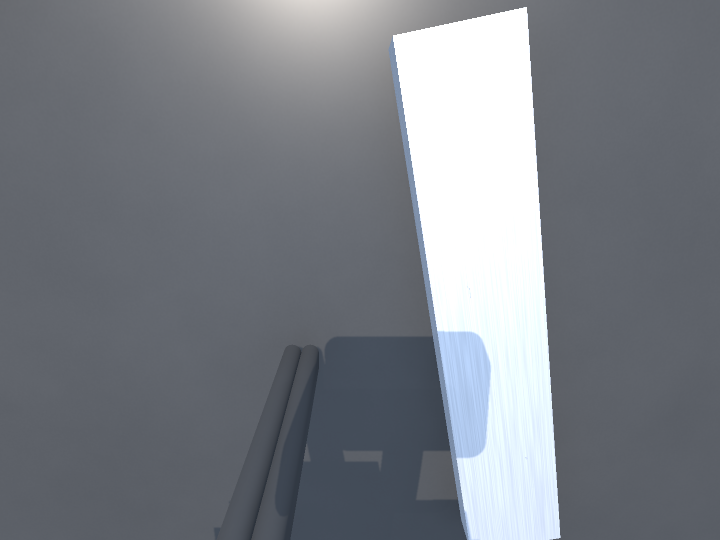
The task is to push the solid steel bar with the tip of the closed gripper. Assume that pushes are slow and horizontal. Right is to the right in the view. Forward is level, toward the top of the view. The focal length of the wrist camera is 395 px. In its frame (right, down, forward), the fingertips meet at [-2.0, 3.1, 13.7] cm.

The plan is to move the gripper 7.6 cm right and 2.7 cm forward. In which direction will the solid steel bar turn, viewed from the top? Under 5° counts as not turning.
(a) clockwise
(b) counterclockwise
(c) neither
a

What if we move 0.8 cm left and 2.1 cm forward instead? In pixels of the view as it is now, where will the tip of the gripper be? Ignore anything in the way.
[274, 301]

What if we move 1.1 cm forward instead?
[300, 330]

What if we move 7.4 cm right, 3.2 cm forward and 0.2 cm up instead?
[529, 270]
